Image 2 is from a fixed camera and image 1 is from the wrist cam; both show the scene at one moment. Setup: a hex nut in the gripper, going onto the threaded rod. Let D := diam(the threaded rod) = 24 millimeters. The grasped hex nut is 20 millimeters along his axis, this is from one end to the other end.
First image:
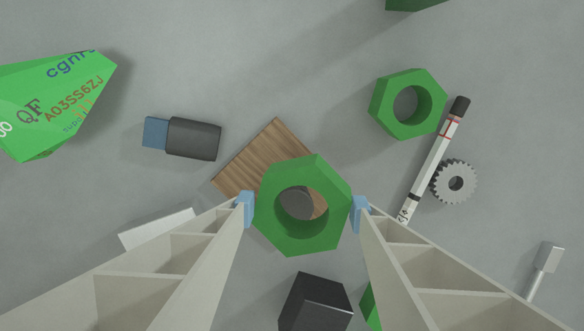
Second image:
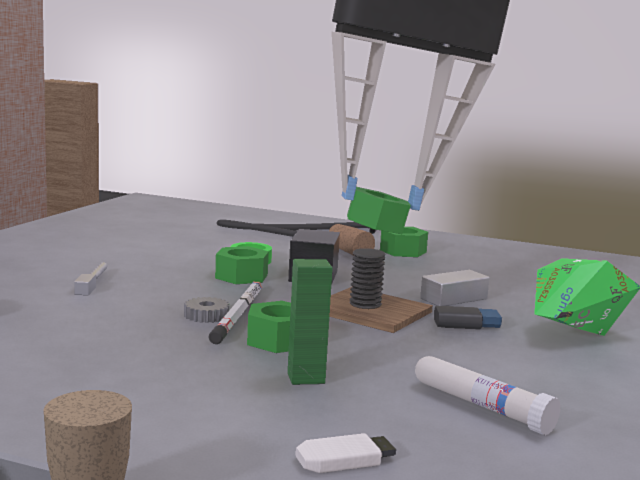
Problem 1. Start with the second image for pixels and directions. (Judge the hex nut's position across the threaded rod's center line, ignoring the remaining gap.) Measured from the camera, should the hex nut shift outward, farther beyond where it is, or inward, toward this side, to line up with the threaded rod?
Outward
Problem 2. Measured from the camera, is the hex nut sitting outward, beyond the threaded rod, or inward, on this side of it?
Inward
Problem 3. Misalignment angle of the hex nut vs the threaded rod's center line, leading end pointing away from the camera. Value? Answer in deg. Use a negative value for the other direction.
-3
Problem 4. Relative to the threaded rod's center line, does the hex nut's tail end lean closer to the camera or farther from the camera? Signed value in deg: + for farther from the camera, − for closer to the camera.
3
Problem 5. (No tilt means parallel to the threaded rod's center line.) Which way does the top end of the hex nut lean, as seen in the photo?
Right
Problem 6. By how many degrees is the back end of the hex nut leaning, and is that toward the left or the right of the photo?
12°, toward the right.
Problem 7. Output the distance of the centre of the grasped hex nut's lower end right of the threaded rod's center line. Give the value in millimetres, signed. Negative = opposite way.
2.0
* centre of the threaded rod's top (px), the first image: (293, 209)
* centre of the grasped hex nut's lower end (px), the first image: (304, 196)
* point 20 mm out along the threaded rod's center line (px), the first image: (296, 225)
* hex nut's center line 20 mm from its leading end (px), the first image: (300, 212)
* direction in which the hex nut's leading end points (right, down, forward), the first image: [0.13, -0.26, 0.96]
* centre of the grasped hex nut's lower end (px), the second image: (374, 224)
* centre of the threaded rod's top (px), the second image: (369, 252)
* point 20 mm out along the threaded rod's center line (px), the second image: (371, 224)
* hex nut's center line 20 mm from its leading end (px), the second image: (382, 196)
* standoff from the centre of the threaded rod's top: 24.1 mm
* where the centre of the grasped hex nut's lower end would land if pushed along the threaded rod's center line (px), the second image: (371, 258)
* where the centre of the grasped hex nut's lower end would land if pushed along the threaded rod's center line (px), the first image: (299, 180)
